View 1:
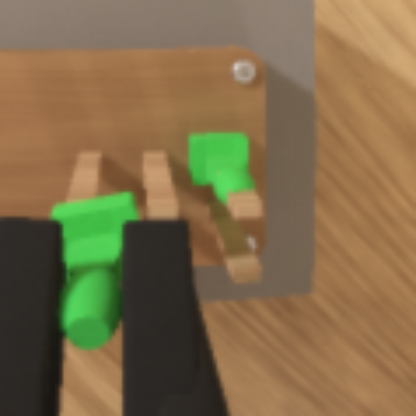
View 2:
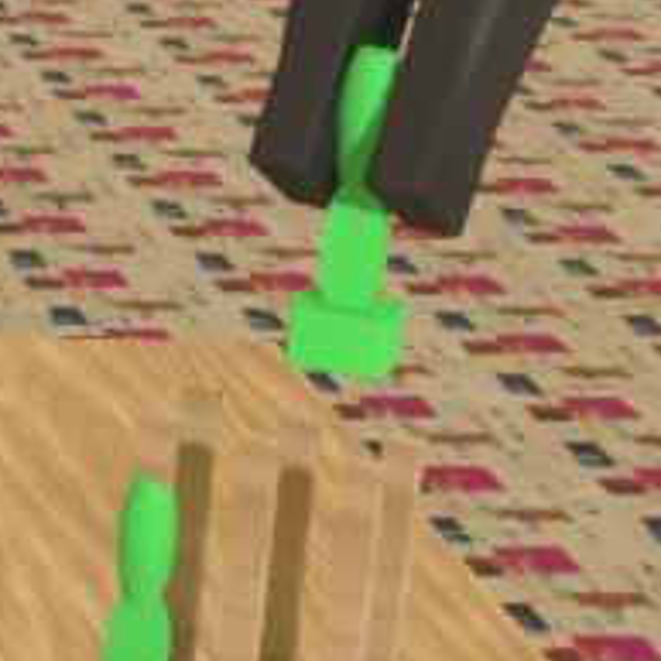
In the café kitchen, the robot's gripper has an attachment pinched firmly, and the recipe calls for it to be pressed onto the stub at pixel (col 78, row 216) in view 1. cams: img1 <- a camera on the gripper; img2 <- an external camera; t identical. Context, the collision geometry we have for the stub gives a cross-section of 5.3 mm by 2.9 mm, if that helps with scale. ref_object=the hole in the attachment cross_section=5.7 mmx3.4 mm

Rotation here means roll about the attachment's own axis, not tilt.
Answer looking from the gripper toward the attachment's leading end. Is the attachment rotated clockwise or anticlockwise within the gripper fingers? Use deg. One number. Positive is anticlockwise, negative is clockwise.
12
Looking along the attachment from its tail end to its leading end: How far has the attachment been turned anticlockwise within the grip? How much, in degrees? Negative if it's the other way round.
12
